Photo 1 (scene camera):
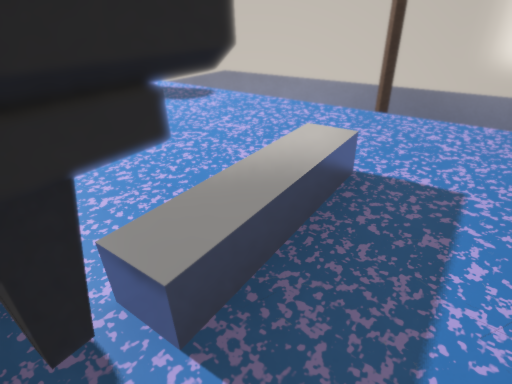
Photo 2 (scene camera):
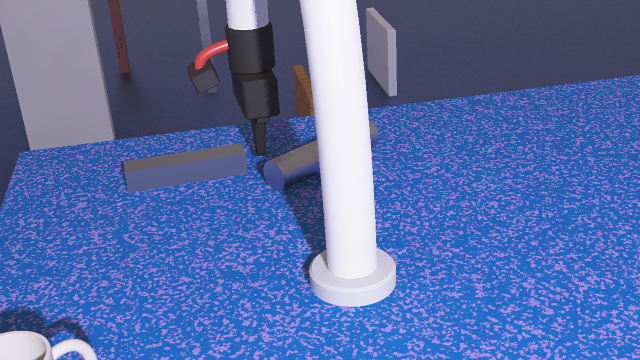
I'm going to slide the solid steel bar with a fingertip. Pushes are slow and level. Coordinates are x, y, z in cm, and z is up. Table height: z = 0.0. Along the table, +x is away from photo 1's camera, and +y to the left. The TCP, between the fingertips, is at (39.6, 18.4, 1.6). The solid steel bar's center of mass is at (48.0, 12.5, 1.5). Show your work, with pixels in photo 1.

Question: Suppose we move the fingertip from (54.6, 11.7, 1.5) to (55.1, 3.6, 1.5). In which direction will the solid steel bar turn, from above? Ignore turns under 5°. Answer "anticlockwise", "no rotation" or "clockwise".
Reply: Center of mass: (267, 195)
Path: (275, 147) to (388, 142)
Looking along the push, its line passes 6.6 cm left of the center of mass.
Pushing on the left turns it clockwise.
Answer: clockwise
